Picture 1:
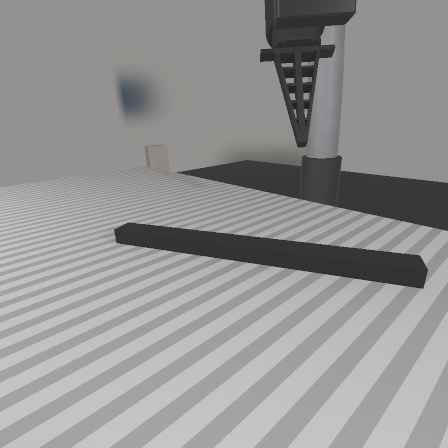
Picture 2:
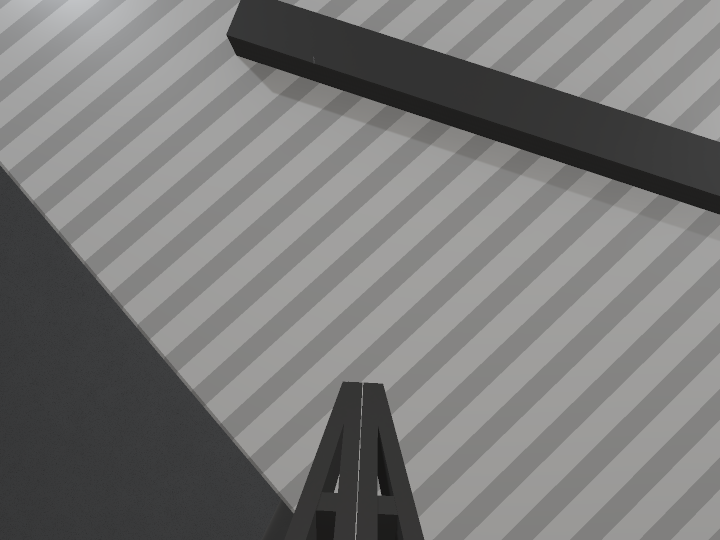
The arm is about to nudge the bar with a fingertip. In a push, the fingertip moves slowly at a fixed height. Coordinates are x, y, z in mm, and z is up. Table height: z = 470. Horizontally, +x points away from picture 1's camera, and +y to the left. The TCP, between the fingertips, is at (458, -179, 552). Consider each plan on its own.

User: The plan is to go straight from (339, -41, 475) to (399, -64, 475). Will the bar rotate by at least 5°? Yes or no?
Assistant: Yes

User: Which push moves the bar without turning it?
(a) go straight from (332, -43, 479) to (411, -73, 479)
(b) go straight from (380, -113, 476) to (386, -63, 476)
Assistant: (b)
